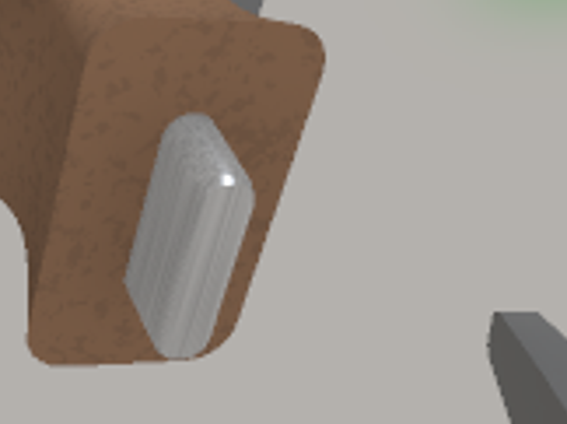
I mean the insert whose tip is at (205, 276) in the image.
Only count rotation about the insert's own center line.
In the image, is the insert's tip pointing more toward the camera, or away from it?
toward
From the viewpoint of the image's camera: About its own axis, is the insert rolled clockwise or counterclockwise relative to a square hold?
counterclockwise
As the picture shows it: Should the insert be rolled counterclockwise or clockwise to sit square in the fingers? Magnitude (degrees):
29 degrees clockwise
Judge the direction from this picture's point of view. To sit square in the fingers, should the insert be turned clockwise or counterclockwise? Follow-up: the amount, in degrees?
29 degrees clockwise
